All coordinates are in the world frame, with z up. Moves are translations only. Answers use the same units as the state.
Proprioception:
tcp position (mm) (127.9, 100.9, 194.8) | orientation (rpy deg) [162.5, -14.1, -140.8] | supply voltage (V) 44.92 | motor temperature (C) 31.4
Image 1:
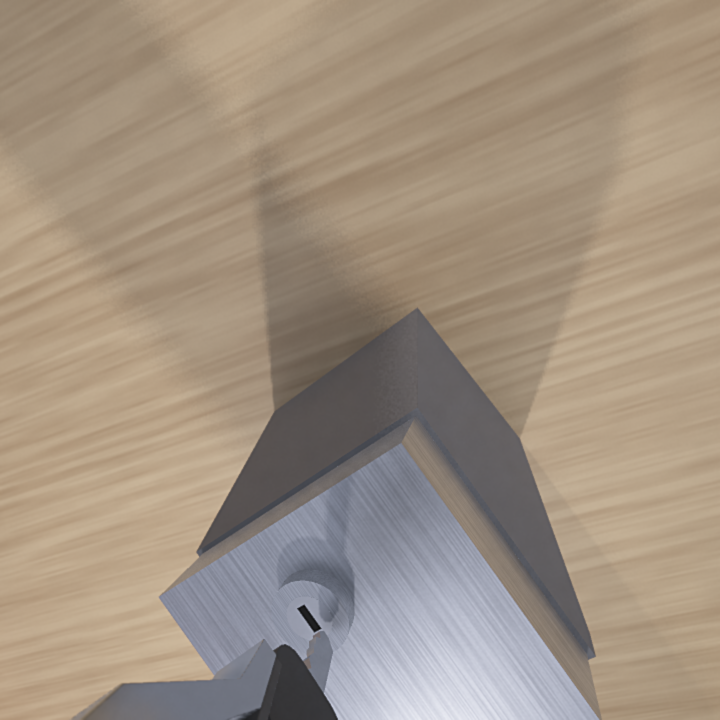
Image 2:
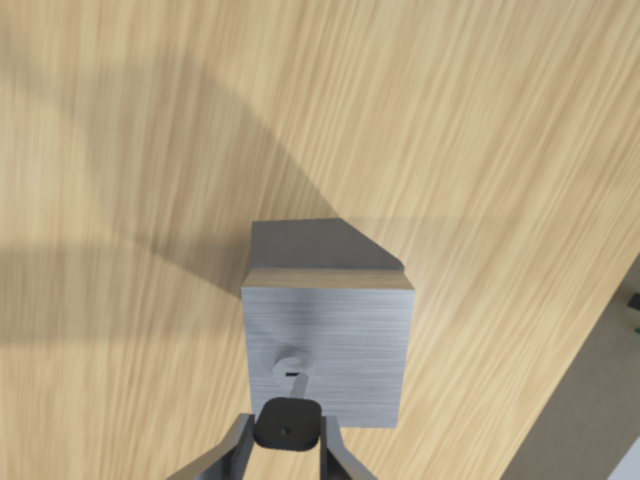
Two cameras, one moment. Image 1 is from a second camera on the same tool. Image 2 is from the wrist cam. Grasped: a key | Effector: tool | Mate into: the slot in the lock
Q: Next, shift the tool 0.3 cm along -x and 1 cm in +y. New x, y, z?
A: (124.9, 110.9, 194.8)
